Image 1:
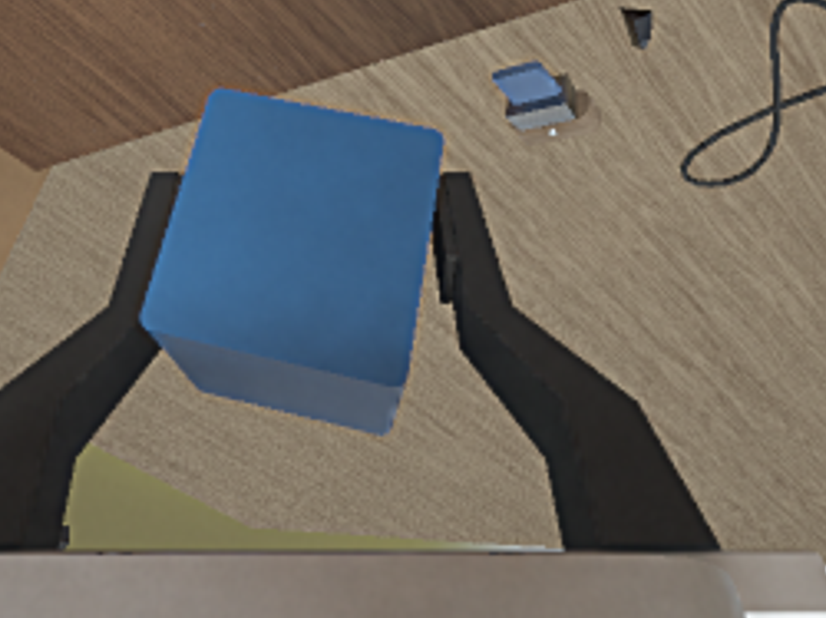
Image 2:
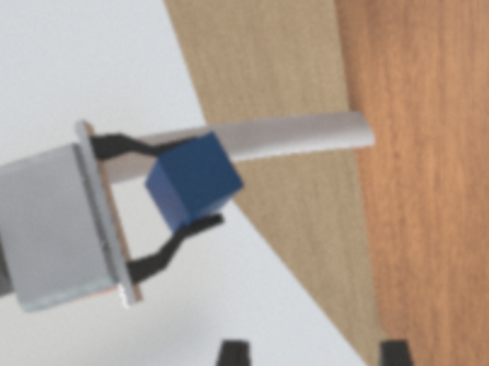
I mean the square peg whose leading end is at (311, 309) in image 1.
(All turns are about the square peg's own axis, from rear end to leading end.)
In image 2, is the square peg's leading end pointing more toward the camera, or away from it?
Toward
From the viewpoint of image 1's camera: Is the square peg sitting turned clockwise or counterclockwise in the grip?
Clockwise
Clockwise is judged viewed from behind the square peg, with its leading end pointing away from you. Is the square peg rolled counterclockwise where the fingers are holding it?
No
